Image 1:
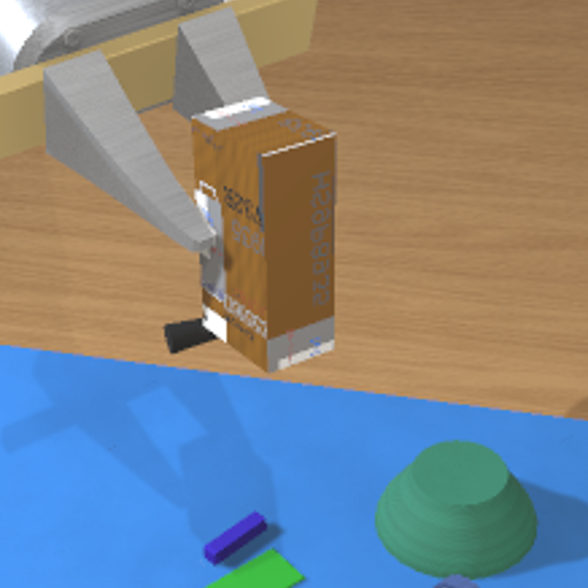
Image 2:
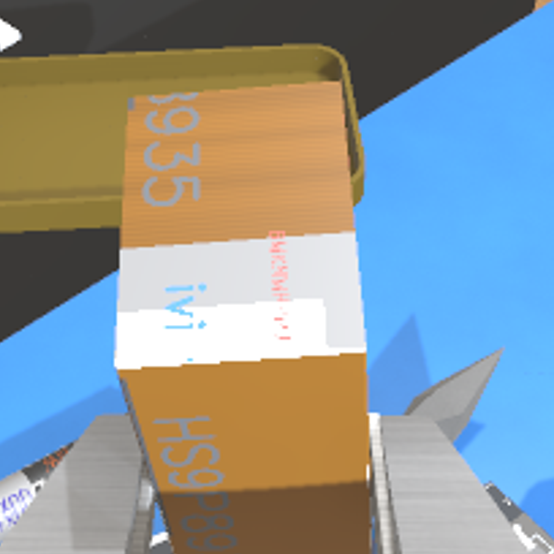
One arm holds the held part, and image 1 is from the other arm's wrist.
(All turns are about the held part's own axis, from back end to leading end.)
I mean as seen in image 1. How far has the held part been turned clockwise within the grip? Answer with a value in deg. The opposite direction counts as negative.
+5

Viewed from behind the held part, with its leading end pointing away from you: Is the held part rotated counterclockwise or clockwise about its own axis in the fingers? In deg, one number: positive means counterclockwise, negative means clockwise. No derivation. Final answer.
+5

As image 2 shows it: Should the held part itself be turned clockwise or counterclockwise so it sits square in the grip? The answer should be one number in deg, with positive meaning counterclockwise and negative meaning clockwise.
-5

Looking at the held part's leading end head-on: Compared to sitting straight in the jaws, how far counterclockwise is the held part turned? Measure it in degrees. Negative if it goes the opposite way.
-5
